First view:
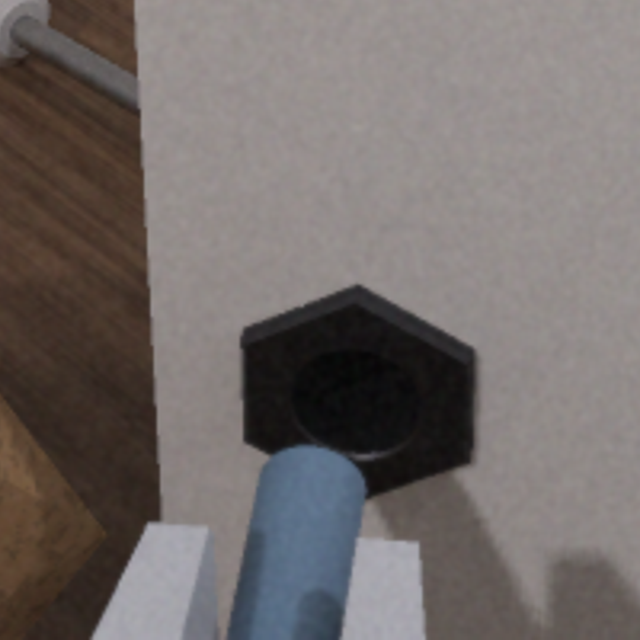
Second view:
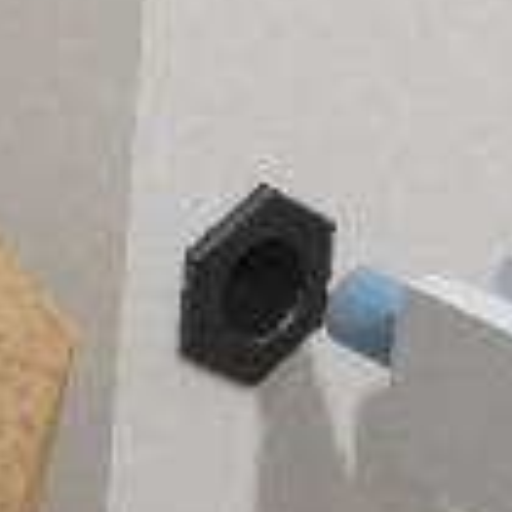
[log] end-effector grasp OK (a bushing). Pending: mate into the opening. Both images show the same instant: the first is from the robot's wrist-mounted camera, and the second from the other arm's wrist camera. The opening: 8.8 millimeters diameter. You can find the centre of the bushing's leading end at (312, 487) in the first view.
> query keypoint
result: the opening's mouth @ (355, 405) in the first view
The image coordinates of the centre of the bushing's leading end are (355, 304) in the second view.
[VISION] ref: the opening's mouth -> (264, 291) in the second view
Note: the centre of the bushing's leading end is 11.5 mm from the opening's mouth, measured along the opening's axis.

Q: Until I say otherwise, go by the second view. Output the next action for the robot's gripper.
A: Swing the bushing's tail end 3° closer to the camera, pivoting on its tip. Move the bushing 0.002 m down in the image and 0.002 m farther from the camera. Then push it straight in.
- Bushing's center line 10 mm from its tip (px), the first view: (290, 612)
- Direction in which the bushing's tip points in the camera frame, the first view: [0.09, -0.48, 0.87]
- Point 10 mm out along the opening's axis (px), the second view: (348, 332)
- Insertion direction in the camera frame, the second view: [-0.72, -0.40, 0.56]
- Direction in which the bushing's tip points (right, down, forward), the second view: [-0.74, -0.42, 0.52]
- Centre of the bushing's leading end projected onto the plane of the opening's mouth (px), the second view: (258, 257)
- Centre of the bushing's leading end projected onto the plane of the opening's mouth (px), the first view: (339, 366)
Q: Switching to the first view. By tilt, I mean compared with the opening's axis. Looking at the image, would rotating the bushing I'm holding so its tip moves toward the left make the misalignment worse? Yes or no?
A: Yes
